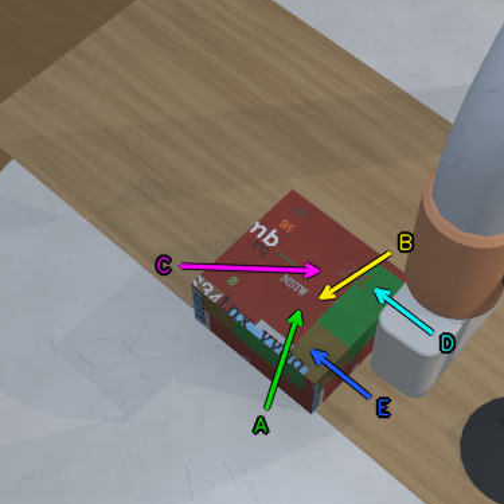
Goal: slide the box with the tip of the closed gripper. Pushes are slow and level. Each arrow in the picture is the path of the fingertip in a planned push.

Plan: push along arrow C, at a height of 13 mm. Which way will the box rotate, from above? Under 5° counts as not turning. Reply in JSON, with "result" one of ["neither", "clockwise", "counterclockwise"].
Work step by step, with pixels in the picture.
The push goes from (182, 266) to (317, 270).
In the picture, it goes mostly right.
The center of mass is at (301, 299). Projected to the push's height, it's at (301, 308).
The push's line passes above the center of mass.
Pushing right, above the center of mass, turns it clockwise.
Answer: {"result": "clockwise"}
